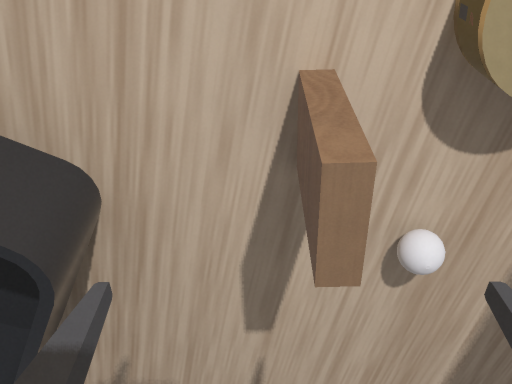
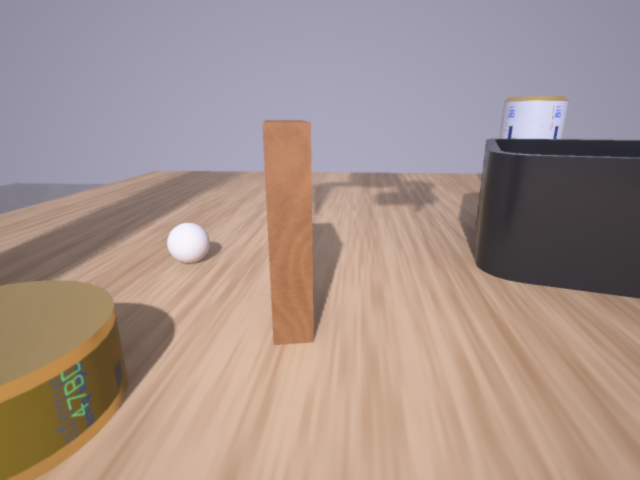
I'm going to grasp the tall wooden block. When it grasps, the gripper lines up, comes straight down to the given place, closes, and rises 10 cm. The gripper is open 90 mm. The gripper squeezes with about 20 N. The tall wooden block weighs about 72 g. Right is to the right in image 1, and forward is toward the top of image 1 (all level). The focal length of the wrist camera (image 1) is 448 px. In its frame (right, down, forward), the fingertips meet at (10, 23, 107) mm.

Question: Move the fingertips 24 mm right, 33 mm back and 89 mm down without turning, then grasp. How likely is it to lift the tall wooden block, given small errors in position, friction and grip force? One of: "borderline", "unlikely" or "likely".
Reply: likely
